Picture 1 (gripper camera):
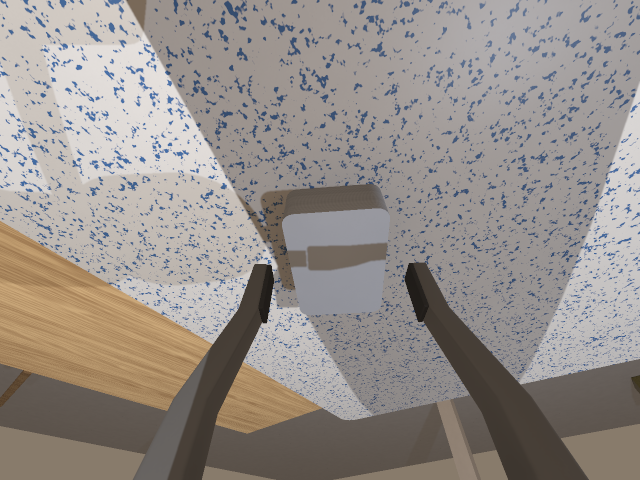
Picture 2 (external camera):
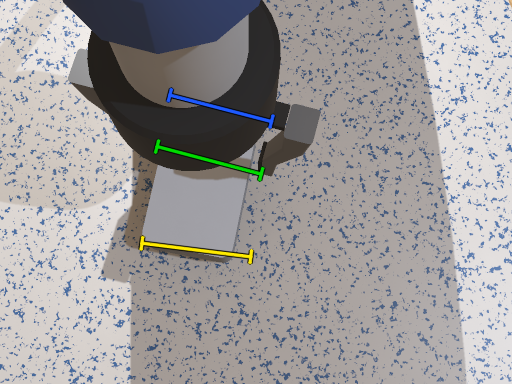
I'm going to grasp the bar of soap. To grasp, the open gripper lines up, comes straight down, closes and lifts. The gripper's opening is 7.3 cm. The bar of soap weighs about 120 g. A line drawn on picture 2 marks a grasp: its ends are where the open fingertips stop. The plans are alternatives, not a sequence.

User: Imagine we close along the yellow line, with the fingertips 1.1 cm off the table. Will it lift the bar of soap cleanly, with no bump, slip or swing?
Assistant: Yes

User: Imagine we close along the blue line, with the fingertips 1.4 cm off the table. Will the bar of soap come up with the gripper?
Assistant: No
